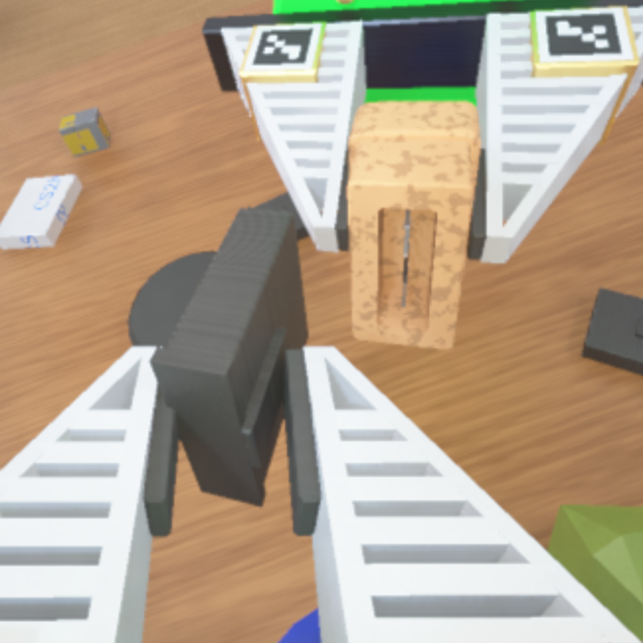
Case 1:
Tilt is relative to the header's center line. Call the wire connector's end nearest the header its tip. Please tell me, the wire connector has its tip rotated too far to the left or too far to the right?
Too far to the right.

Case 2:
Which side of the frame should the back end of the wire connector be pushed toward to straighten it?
Right

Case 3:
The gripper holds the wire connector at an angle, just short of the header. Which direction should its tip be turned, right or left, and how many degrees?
Left, 3 degrees

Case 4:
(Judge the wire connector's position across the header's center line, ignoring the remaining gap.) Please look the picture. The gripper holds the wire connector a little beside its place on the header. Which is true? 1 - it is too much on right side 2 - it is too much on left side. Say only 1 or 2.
2

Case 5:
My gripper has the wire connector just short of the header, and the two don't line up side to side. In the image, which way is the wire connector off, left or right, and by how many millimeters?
Left, 20 mm

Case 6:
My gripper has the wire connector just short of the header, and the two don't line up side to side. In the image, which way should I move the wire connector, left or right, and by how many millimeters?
Right, 20 mm

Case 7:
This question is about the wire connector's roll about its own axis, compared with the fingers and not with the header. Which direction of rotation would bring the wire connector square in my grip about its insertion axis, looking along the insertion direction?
Clockwise

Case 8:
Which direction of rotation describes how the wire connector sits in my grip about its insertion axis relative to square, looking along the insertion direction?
Counterclockwise

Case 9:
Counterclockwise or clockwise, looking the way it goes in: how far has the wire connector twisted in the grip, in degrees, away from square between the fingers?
counterclockwise, 10 degrees

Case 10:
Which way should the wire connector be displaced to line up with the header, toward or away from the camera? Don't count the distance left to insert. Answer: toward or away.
away
